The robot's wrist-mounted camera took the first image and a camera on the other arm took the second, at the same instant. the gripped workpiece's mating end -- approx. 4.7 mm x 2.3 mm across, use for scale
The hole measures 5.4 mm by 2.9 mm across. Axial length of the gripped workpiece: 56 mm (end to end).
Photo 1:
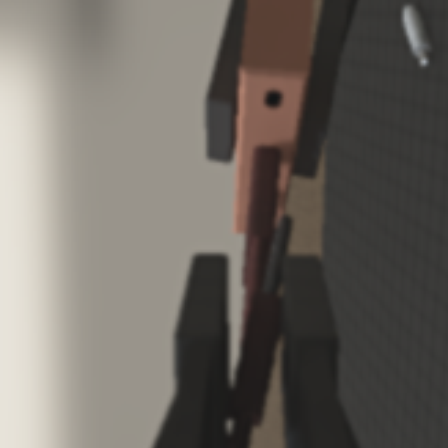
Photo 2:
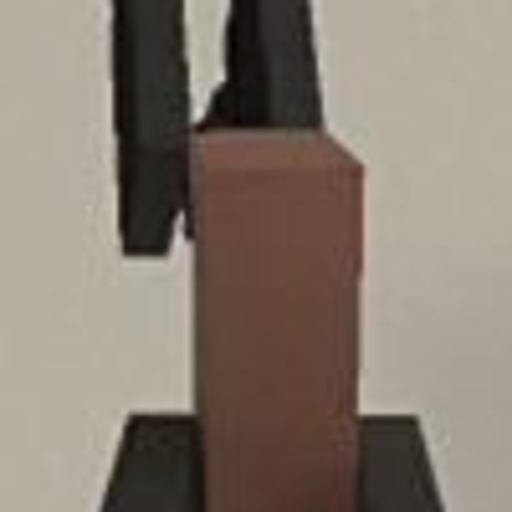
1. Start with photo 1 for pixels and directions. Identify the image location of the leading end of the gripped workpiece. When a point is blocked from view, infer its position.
[286, 221]

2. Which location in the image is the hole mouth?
[273, 99]

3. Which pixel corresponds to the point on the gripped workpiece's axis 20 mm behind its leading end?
[261, 338]

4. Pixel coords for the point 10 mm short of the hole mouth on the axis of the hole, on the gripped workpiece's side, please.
[269, 152]

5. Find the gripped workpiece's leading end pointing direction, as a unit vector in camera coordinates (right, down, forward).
[0.21, -0.86, 0.47]

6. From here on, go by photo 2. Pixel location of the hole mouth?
[254, 216]

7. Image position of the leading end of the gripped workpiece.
[194, 221]

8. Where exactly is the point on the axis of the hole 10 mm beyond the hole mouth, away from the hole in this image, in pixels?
[243, 194]

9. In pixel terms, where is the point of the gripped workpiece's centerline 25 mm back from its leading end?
[210, 162]

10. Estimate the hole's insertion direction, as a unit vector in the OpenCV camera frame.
[0.06, 0.31, -0.95]

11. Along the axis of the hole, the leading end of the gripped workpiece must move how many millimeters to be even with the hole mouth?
19.9 mm

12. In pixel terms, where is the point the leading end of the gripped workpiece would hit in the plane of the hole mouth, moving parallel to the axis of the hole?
[209, 267]

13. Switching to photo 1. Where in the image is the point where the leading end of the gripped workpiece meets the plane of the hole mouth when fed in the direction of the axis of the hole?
[293, 115]

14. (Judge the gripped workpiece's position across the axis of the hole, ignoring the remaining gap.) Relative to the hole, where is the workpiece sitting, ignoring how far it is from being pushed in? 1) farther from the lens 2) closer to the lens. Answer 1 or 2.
1

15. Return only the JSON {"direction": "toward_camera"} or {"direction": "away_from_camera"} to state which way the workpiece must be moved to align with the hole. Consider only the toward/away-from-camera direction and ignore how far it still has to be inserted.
{"direction": "toward_camera"}

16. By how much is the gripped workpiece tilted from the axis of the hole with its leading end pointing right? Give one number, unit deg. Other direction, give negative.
7

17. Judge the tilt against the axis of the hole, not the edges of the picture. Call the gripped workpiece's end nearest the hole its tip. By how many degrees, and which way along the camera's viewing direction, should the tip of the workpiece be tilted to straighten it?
4° toward the camera

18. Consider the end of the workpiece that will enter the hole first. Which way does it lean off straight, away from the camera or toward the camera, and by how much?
Away from the camera, 4°

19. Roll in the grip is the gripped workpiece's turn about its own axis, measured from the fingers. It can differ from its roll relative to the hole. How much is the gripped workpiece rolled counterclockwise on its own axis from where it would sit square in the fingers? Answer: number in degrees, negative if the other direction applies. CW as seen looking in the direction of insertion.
-1

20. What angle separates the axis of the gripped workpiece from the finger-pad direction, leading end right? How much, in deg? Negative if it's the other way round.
12

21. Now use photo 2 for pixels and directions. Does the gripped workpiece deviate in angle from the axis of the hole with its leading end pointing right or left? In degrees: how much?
7° left

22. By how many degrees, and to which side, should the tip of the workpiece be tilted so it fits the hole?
7° to the right

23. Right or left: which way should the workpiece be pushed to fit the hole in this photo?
It should be pushed to the right.

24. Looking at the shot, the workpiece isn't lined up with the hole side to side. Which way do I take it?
Right
